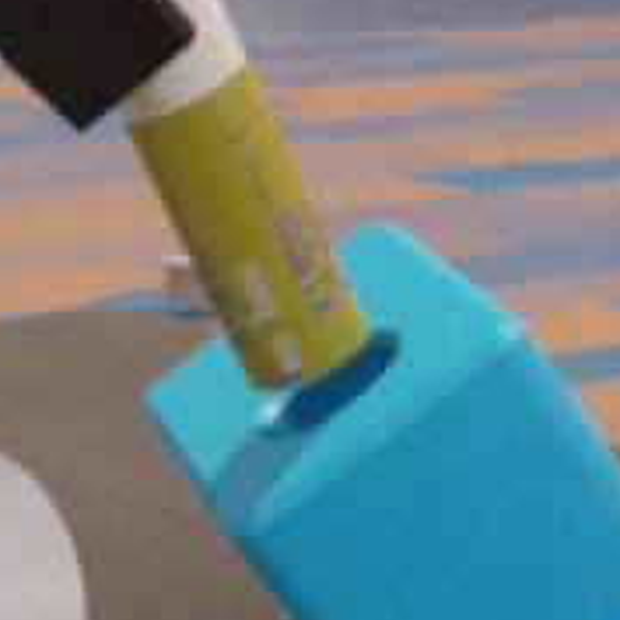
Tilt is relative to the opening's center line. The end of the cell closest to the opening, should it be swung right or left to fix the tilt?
It should be swung right.
